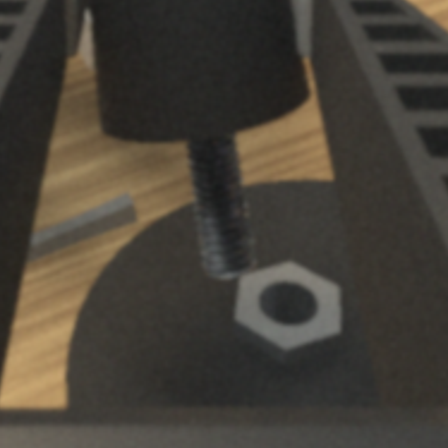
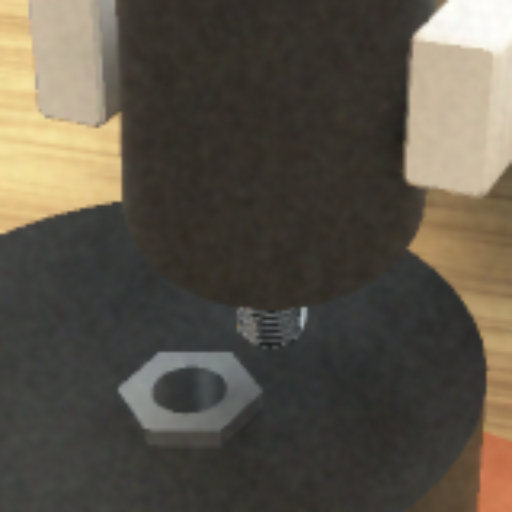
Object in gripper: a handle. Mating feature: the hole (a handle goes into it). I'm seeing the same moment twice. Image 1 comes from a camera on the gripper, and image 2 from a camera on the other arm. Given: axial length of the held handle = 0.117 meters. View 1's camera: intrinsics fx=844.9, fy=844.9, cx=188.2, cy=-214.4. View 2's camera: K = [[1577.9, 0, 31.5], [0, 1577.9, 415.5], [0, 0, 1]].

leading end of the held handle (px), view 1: (230, 267)
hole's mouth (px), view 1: (288, 302)
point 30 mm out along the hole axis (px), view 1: (291, 120)
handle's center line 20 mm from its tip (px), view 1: (208, 127)
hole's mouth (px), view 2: (189, 389)
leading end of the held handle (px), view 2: (270, 323)
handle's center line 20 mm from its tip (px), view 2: (272, 210)
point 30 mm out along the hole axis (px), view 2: (171, 177)
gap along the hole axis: 10 mm
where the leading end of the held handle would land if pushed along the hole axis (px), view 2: (273, 386)
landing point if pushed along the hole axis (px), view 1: (229, 325)

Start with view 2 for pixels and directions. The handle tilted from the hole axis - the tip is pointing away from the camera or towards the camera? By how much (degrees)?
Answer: 17 deg away

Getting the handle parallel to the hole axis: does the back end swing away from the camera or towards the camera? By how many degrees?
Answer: 17 deg away

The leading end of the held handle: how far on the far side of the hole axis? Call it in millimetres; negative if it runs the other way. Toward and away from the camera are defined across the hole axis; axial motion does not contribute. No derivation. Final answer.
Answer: 0

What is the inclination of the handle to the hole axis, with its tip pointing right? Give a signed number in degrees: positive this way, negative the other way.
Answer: -1

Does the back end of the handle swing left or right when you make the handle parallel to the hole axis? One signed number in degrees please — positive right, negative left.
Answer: -1

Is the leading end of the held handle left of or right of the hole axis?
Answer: right

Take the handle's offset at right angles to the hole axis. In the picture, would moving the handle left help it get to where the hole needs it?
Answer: Yes
